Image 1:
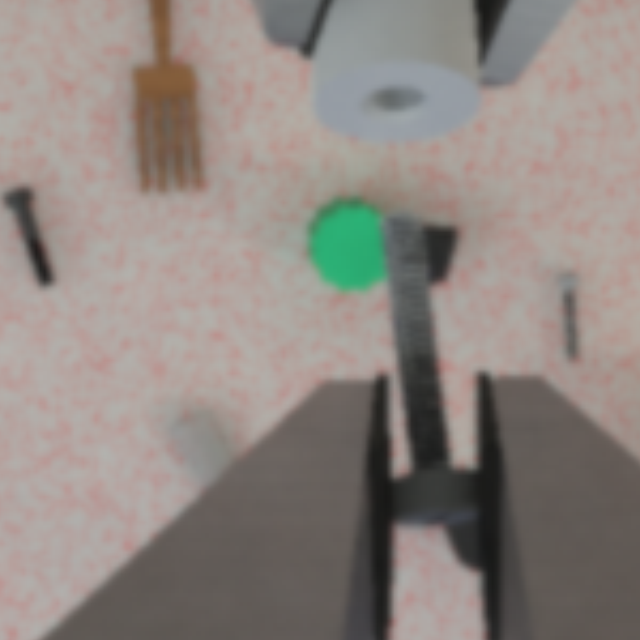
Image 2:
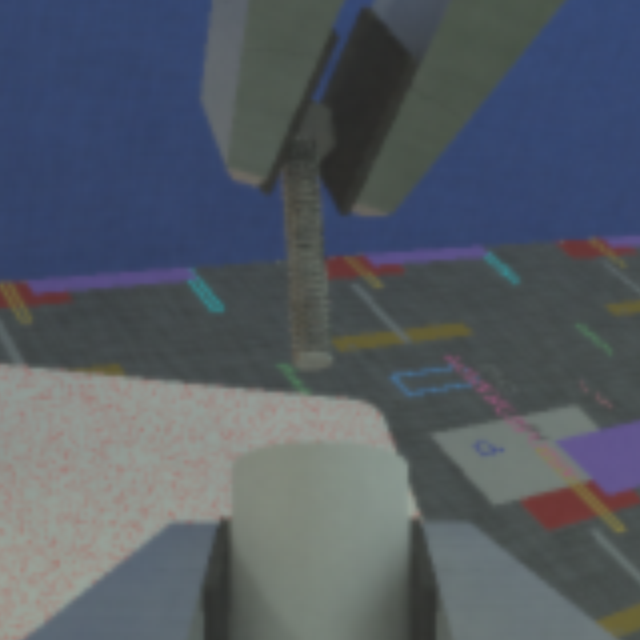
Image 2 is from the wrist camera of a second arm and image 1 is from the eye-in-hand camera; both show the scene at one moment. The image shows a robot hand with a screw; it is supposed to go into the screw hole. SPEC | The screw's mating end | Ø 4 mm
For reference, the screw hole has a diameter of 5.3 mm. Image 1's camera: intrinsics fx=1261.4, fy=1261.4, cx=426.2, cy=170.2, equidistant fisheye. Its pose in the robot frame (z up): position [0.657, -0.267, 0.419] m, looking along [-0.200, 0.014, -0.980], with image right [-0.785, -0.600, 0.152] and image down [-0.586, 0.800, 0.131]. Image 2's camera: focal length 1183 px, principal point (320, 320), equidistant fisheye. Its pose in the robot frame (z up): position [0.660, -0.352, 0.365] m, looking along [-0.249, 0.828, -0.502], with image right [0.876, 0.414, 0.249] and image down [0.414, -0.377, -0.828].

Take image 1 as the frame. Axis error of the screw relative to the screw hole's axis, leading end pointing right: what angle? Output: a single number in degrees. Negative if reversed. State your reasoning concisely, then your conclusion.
Leading end at (400, 219)
20 mm back along its center line: (426, 429)
If it were straight, that would be at (409, 430)
The difference has a component of 17.0 px right
At about 11.54 px/mm, that's 17.0 / 11.54 = 1.5 mm
Its rear end leans asin(1.5 / 20) = 4° that way, so its leading end points left
=> -4
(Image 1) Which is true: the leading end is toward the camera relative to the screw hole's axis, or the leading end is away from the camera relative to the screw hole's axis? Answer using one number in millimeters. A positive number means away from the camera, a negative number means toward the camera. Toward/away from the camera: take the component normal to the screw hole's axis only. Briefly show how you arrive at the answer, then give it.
Image 1: leading end at (400, 219), screw hole at (396, 104)
Image 2: leading end at (313, 363), screw hole at (319, 468)
Let g be the gap along the axis, d the offset away from image 1's camera, and s the offset to the right in image 1
s ≈ -0.2 mm
In image 1 it looks 10.6 mm out along the axis: 0.88 g + 0.48 d = 10.6
In image 2 it looks 10.1 mm out along the axis: 0.96 g - 0.27 d + 0.13 s = 10.1
Solving: g = 11.1 mm, d = 1.8 mm
=> +1.8
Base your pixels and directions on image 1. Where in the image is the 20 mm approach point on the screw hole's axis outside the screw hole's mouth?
(405, 304)
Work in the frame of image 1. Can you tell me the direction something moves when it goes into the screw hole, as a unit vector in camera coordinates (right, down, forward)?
[-0.05, -0.90, 0.43]
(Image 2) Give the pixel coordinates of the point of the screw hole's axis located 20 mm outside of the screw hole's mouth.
(319, 272)
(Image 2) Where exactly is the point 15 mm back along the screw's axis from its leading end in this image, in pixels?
(303, 224)
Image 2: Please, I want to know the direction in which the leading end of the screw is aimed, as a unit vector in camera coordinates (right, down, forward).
[0.07, 0.92, -0.38]
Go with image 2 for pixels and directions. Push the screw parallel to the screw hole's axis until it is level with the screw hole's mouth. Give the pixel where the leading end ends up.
(313, 474)
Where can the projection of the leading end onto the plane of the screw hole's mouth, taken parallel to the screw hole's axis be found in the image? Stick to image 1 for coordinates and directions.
(395, 113)
